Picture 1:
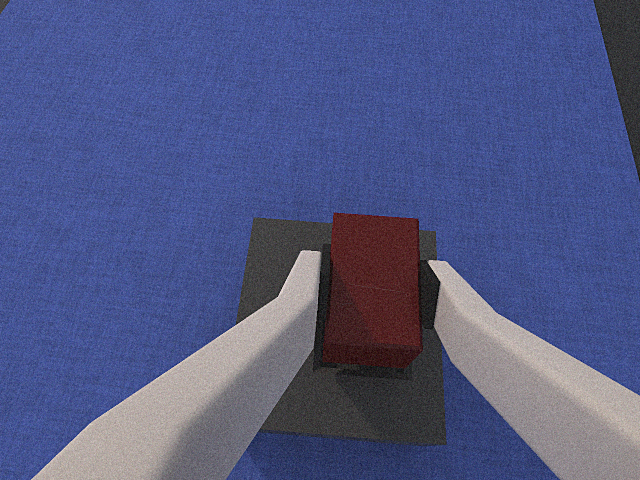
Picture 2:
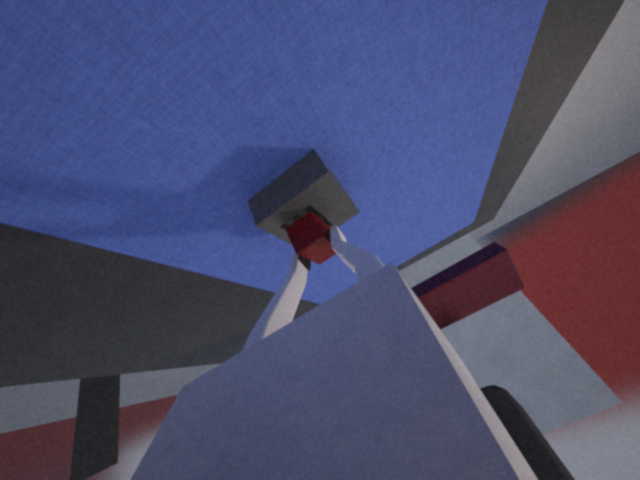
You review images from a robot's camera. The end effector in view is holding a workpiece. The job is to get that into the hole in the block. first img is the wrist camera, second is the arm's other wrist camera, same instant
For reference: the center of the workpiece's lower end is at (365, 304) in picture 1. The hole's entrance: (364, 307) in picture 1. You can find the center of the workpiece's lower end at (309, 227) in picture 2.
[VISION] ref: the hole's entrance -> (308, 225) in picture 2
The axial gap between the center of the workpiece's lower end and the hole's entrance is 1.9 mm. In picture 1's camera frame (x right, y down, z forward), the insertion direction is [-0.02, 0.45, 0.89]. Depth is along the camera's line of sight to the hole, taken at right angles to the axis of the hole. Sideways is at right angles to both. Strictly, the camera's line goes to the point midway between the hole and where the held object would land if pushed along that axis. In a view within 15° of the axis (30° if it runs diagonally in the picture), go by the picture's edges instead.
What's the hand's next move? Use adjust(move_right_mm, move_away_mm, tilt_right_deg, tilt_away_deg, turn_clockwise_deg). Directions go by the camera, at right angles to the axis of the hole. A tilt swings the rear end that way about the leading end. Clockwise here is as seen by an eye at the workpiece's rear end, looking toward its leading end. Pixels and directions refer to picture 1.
adjust(0.0, 0.0, 0, 0, 0)
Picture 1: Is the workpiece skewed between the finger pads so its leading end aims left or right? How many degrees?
0°
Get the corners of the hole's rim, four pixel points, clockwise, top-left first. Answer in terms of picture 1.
(328, 249), (403, 255), (405, 372), (319, 365)
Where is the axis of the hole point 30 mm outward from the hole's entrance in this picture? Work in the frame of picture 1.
(379, 266)
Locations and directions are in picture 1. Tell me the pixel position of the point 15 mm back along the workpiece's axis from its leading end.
(371, 286)
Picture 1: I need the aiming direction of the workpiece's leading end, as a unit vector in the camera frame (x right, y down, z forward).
[-0.01, 0.45, 0.89]
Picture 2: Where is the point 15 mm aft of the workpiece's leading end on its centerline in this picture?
(317, 243)
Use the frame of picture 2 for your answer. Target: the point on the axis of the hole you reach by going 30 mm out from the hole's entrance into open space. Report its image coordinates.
(324, 258)
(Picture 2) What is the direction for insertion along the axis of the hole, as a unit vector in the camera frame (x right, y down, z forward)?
[-0.38, -0.77, 0.51]
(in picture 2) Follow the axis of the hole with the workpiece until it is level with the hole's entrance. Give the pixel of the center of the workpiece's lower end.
(308, 225)
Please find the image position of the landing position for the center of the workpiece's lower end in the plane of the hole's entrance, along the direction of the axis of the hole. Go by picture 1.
(364, 307)
